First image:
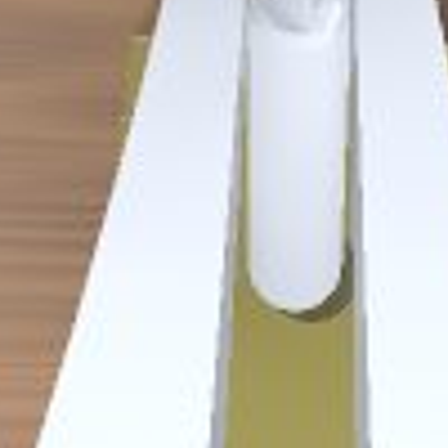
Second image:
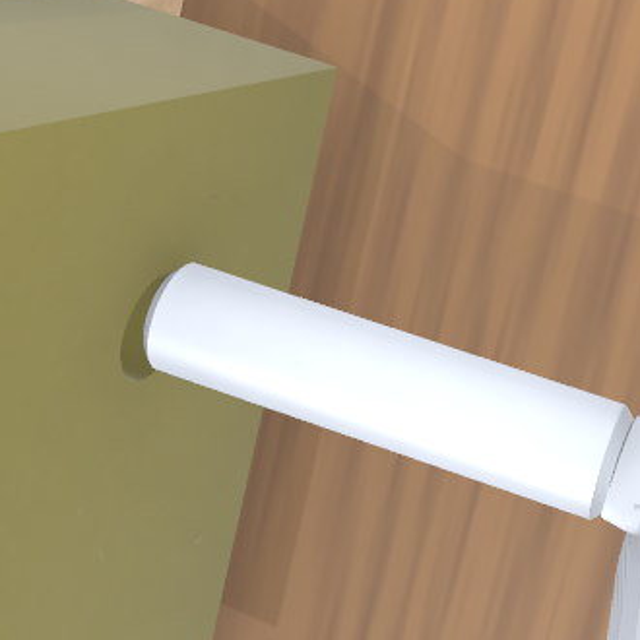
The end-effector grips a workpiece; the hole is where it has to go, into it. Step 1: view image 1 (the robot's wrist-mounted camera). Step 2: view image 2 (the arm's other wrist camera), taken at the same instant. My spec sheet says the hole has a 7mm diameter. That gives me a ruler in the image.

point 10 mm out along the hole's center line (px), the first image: (313, 195)
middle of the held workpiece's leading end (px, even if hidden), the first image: (295, 269)
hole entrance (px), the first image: (311, 271)
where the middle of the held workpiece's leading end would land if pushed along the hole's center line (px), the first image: (295, 274)
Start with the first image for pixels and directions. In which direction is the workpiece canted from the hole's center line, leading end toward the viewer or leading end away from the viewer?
toward
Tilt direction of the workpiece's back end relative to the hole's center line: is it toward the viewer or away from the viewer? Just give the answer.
away
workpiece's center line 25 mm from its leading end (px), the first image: (299, 38)
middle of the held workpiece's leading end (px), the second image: (166, 312)
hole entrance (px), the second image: (155, 326)
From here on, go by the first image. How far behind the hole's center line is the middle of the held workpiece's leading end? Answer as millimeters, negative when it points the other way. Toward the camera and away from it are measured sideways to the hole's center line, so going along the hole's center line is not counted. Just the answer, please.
-0.2
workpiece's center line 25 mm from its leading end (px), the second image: (554, 443)
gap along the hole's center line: 0.7 mm
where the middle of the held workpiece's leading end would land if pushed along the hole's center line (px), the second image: (156, 309)
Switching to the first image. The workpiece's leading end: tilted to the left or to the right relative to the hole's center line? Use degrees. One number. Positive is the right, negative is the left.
0
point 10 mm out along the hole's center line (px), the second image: (298, 381)
